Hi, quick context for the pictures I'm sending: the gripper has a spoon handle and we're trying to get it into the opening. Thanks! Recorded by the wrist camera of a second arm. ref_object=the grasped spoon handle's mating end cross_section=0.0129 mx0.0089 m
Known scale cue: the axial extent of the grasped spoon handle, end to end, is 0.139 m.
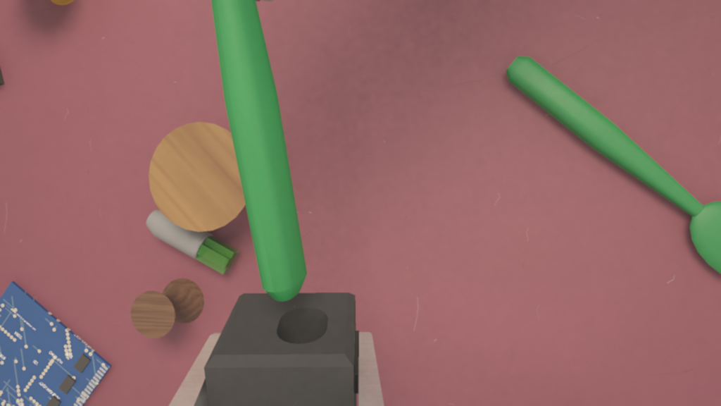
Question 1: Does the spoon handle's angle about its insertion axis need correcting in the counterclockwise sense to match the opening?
Yes.

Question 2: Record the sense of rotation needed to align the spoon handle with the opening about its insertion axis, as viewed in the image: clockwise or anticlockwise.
anticlockwise

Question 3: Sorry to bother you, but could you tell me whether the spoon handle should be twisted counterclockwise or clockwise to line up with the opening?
Counterclockwise

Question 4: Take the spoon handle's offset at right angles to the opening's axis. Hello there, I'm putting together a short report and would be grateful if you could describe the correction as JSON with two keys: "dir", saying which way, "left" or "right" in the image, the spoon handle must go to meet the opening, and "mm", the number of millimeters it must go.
{"dir": "right", "mm": 3.4}

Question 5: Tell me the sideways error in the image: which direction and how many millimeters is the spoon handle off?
Left, 3.4 mm

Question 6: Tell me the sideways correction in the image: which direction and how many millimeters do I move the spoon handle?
Right, 3.4 mm

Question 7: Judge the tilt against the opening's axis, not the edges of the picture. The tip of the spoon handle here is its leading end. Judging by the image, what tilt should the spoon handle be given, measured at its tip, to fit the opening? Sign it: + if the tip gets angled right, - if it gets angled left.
-6°

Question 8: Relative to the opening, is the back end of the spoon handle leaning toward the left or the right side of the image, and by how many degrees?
Toward the left side, 6 degrees

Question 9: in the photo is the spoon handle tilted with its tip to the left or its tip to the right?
right

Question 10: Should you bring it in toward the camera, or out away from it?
Out away from it
